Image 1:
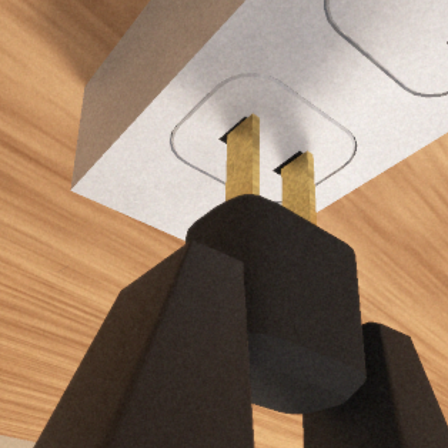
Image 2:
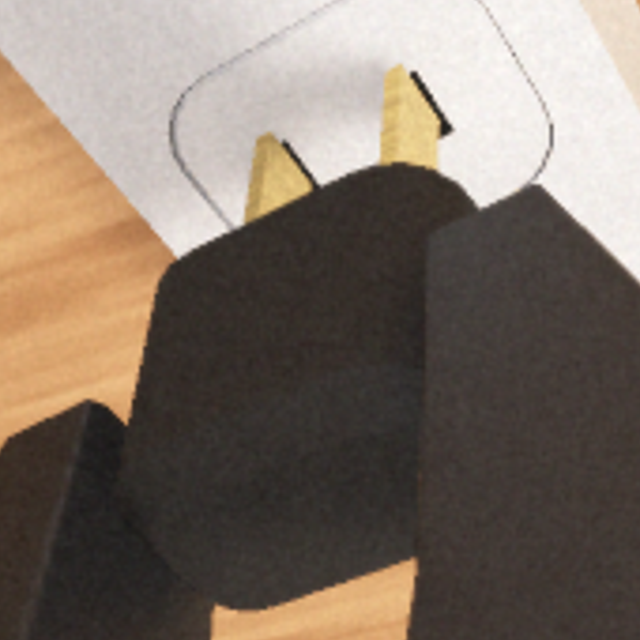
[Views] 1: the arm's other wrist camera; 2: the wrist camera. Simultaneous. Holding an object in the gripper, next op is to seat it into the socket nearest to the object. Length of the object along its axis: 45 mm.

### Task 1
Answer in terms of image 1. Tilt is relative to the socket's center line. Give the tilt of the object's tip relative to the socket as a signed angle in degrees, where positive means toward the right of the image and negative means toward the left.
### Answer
+2°
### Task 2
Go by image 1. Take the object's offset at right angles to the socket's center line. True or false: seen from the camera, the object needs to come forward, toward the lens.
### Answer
False
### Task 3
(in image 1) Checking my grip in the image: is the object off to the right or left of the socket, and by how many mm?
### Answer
Right, 1.3 mm
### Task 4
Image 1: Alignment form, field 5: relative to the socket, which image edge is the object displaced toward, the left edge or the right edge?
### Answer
Right edge
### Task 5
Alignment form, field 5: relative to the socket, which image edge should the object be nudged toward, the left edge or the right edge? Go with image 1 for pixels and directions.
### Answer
Left edge
